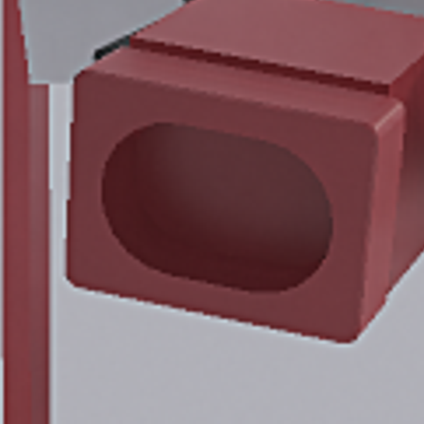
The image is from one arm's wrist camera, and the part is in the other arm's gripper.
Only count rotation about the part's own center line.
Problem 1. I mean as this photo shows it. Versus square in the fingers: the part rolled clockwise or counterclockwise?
clockwise
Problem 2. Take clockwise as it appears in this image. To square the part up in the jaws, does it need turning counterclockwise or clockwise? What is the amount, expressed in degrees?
counterclockwise, 12°
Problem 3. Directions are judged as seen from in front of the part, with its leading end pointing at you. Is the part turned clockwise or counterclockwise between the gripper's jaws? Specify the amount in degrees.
clockwise, 12°
